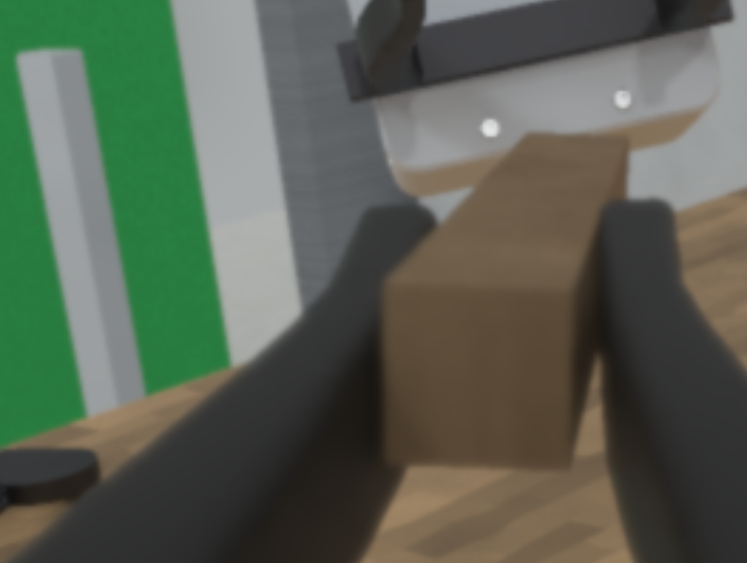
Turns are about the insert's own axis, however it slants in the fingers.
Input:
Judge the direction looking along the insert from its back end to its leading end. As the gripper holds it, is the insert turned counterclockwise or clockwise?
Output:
Clockwise
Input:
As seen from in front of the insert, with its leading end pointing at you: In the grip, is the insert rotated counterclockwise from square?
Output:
Yes
